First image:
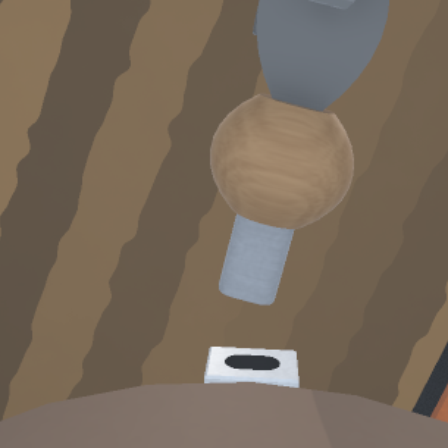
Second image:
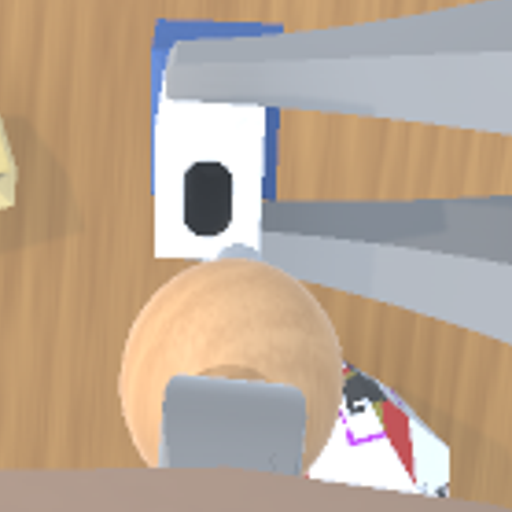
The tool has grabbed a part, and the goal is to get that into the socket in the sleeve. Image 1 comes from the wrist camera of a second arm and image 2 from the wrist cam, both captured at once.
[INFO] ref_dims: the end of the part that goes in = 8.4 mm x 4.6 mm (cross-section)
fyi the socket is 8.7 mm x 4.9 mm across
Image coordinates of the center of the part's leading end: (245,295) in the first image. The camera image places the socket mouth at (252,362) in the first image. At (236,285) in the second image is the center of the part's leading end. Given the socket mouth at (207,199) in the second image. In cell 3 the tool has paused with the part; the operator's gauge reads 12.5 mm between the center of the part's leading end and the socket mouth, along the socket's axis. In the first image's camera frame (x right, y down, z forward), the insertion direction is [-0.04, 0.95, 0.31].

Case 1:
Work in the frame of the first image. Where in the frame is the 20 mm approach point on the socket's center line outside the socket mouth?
(258,240)
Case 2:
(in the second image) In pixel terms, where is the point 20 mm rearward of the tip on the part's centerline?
(231,380)
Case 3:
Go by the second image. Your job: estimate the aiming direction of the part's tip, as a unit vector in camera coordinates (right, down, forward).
[0.07, -0.30, 0.95]
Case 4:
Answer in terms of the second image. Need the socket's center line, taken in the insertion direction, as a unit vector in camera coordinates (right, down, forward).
[0.08, -0.48, 0.87]
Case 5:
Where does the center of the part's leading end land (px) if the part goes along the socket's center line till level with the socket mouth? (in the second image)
(241,213)
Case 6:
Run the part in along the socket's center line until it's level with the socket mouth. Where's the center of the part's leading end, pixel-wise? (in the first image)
(242,372)
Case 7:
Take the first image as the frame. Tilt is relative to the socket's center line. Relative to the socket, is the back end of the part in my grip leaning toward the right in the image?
Yes
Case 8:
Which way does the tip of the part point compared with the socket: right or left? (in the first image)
Left
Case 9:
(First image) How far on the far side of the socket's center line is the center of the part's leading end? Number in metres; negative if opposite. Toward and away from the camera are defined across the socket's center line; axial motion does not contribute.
-0.0033
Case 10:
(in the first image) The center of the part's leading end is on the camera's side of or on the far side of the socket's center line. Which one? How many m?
camera's side, 0.0033 m
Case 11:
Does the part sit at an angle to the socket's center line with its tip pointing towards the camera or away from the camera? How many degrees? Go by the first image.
away, 0.6°
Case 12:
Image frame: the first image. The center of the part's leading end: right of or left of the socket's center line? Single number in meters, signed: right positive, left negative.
-0.0015
